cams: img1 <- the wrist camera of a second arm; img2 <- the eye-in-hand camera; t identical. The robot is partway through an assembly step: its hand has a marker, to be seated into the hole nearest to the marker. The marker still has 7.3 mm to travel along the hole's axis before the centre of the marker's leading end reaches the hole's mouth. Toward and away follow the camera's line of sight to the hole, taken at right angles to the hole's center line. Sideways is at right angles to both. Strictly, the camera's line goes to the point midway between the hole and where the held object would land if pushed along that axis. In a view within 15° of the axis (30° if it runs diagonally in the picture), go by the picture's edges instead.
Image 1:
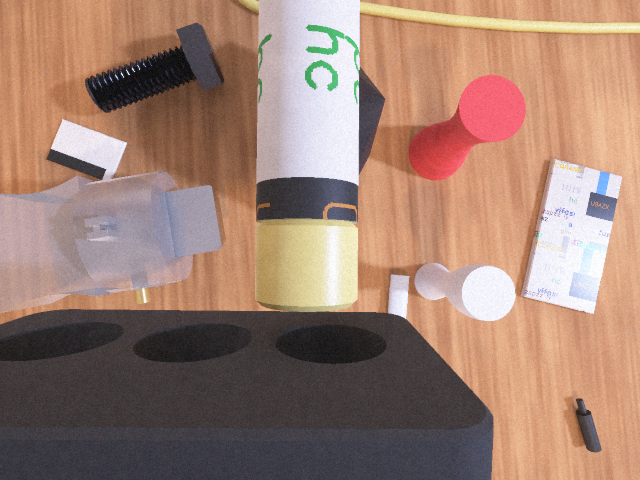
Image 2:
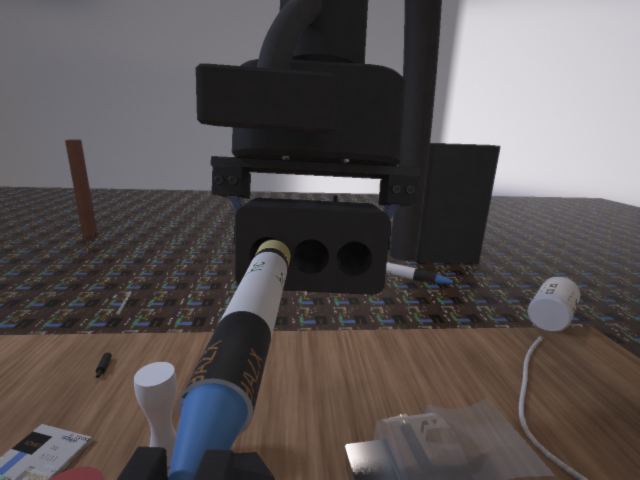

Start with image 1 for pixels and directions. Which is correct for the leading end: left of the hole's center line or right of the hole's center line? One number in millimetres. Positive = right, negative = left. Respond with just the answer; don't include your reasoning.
-4
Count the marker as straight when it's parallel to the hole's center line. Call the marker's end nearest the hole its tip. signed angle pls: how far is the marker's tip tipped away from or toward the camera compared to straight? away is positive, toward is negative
-4°
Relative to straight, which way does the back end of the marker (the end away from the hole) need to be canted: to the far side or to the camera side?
Camera side
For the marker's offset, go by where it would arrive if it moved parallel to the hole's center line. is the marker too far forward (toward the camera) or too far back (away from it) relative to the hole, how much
too far forward, 2 mm
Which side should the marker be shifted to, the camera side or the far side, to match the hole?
The far side, 2 mm.
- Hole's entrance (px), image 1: [330, 340]
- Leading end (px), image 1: [306, 303]
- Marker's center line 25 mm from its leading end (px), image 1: [307, 160]
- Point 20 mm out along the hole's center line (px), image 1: [332, 230]
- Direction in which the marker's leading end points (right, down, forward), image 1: [-0.01, 1.00, -0.02]
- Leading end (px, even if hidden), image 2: [274, 255]
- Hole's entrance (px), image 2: [267, 254]
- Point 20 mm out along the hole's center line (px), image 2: [262, 264]
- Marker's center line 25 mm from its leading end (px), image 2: [267, 272]
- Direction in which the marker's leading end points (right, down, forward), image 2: [0.00, -0.29, 0.96]
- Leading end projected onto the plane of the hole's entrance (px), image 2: [275, 251]
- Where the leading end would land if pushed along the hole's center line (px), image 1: [305, 344]
